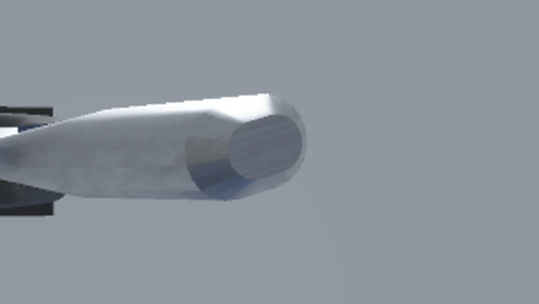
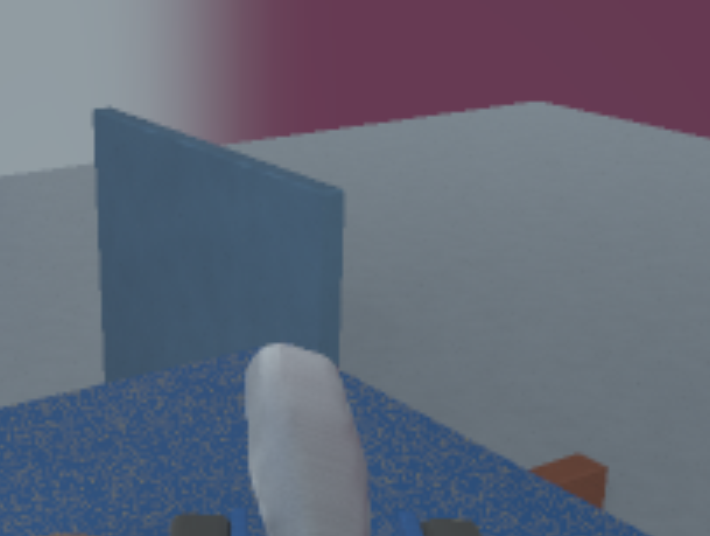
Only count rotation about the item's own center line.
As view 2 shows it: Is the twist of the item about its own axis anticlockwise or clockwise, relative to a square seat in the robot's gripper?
Clockwise
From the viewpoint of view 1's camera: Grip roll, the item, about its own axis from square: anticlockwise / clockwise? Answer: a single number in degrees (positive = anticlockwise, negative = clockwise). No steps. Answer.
15
